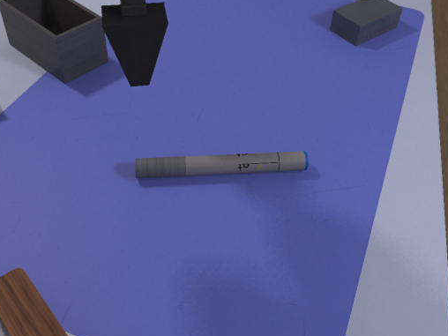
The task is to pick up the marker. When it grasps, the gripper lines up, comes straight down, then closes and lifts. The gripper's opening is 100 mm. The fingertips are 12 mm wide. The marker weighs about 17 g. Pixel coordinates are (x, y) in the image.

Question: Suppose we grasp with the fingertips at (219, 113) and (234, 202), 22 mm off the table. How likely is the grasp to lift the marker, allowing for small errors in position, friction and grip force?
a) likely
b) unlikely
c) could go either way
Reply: b
